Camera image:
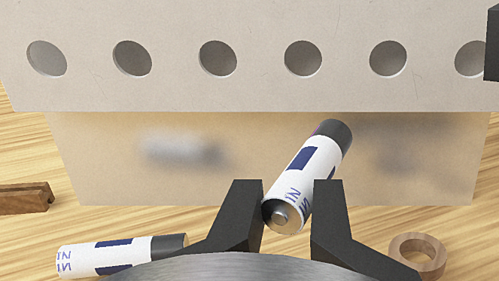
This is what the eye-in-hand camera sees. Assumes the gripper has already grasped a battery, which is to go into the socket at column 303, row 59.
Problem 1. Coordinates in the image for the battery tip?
[334, 135]
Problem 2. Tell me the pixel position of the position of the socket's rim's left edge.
[283, 58]
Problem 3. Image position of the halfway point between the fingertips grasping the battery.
[289, 199]
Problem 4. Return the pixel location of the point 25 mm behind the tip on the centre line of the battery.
[311, 170]
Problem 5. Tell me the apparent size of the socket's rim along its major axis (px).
39 px
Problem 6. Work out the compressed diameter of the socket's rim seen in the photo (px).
37 px
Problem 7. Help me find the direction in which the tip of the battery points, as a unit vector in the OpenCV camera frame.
[0.31, -0.55, 0.78]
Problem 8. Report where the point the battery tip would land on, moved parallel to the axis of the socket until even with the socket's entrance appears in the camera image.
[334, 113]
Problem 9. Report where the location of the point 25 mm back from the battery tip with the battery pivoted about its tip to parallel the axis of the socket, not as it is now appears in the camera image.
[334, 171]
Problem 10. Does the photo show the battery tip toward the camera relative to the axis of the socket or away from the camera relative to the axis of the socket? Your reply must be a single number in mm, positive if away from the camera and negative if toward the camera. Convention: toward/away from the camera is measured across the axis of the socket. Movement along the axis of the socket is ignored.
+21
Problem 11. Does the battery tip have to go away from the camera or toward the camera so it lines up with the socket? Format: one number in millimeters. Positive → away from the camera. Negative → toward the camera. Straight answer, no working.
-21
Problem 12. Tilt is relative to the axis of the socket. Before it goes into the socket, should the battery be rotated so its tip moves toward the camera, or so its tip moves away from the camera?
It should be rotated so its tip moves away from the camera.
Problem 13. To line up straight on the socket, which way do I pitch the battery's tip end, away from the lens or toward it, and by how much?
Away from the lens, 2.8°
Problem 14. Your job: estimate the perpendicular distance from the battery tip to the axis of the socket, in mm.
25 mm
